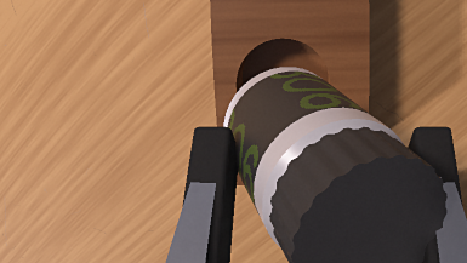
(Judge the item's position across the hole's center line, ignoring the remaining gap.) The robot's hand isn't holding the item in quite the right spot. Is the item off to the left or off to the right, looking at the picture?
It's off to the right.

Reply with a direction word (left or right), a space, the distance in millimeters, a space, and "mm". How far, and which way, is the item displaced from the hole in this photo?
right 1 mm

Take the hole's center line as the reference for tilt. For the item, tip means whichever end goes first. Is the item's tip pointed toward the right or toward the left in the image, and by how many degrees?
Toward the left, 20°

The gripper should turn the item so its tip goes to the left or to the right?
So the tip goes to the right.

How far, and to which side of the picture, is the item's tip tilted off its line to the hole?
20° to the left

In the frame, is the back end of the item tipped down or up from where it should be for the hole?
down

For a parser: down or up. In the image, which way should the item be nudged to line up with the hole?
up

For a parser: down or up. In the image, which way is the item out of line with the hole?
down
